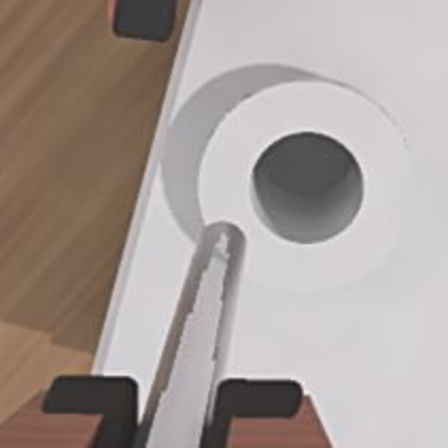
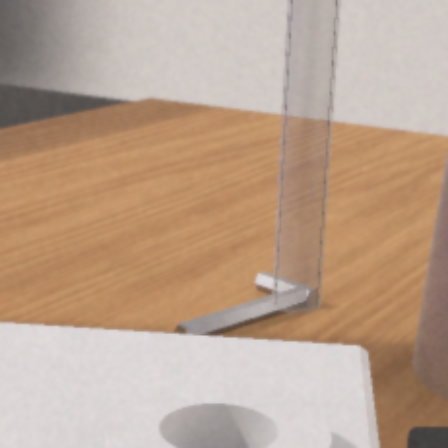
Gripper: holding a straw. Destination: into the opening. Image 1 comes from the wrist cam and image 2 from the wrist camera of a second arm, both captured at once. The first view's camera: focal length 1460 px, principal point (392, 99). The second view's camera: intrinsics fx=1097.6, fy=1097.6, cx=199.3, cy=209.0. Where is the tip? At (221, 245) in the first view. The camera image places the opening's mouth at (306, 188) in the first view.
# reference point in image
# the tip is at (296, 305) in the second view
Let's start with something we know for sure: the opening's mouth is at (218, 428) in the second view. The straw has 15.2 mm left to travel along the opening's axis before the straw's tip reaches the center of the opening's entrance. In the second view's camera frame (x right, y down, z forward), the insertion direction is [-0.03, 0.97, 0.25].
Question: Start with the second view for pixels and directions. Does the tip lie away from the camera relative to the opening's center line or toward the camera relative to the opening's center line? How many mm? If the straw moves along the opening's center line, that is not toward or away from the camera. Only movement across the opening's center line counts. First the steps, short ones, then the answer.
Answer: The second view: tip at (296, 305), opening at (218, 428)
The first view: tip at (221, 245), opening at (306, 188)
Let g be the gap along the axis, d the offset away from the second view's camera, and s the offset to the right in the second view
s ≈ 9.4 mm
In the second view it looks 16.3 mm out along the axis: 0.9 g + 0.44 d - 0.02 s = 16.3
In the first view it looks 7.1 mm out along the axis: 0.21 g + 0.95 d - 0.24 s = 7.1
Solving: g = 15.1 mm, d = 6.5 mm
Answer: away, 6.5 mm
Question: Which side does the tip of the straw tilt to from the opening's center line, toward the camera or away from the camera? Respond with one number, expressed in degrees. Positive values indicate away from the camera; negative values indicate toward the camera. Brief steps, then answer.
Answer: If it were straight, the straw would be seen about 71° from end-on
It's seen about 71° from end-on
Its rear end leans 71 - 71 = 0°
Answer: 0
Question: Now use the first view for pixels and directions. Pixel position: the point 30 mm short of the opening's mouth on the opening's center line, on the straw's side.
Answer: (307, 244)
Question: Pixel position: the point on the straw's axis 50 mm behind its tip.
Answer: (188, 385)
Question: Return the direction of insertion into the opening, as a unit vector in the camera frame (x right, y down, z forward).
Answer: [-0.06, -0.15, 0.99]
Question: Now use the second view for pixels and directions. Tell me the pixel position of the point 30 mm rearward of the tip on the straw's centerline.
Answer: (309, 77)
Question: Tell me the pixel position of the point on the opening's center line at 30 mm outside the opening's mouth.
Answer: (226, 205)
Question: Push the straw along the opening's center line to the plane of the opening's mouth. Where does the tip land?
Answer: (290, 411)
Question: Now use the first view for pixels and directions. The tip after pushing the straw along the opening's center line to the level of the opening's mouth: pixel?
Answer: (228, 217)
